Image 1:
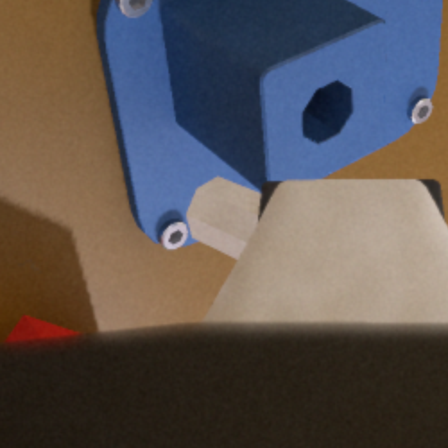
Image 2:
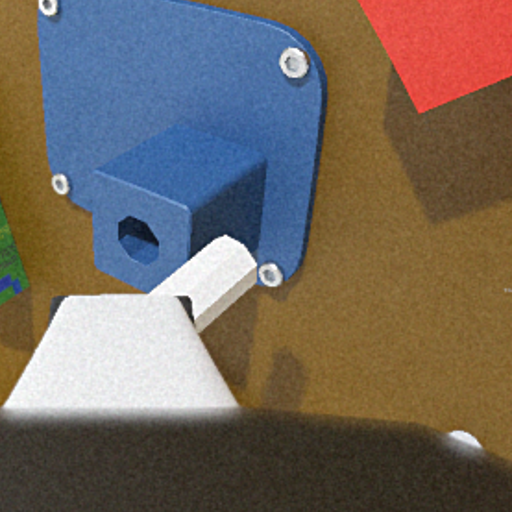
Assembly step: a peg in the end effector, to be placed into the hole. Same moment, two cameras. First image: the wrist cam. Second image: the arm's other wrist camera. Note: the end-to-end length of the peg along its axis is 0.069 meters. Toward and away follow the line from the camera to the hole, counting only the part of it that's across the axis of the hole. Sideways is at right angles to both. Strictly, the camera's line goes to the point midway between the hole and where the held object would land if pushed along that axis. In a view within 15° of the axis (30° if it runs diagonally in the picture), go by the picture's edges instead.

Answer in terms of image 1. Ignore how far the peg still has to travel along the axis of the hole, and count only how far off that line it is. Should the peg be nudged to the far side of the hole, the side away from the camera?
Yes
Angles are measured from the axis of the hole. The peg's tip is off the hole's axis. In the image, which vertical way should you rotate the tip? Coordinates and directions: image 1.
Up
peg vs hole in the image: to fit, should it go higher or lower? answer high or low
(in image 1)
high
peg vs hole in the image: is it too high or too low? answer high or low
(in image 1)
low
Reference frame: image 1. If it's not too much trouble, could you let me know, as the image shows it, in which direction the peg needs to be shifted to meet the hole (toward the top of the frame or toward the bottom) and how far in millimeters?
Toward the top of the frame, 20.9 mm
